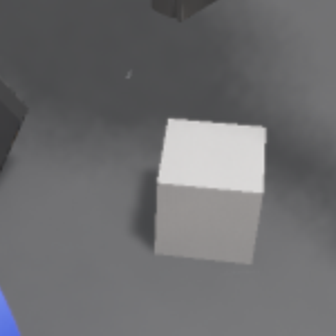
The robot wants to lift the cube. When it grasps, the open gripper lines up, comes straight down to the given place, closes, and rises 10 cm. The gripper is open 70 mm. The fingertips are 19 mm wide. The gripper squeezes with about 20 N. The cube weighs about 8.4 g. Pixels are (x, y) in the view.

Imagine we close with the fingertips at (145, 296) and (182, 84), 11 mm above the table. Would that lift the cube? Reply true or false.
true
